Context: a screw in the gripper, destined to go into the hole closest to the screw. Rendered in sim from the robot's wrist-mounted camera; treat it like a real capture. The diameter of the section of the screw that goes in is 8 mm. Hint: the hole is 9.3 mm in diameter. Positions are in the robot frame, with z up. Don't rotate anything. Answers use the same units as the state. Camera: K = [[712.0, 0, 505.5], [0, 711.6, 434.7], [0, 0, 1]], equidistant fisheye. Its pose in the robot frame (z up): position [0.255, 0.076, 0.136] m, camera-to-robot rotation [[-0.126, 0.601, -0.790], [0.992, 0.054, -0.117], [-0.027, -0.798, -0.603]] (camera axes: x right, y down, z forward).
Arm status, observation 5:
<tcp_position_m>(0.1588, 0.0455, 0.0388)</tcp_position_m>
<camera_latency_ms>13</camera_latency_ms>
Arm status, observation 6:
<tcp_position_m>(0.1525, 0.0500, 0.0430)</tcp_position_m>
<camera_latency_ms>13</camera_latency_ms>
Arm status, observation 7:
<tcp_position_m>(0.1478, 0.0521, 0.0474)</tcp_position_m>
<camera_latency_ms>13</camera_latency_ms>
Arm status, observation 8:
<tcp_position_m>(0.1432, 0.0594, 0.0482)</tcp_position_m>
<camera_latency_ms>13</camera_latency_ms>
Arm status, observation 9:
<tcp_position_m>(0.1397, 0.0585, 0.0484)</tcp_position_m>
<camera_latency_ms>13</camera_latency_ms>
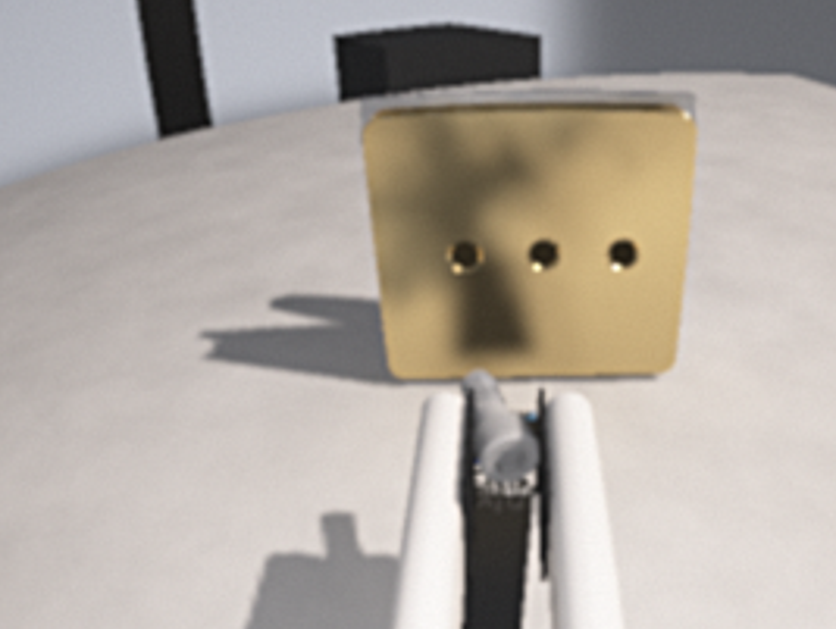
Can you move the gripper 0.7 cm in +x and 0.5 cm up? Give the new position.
(0.1467, 0.0585, 0.0534)
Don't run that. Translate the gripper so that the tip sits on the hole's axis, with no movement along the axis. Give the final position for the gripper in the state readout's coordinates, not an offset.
(0.1405, 0.0520, 0.0475)
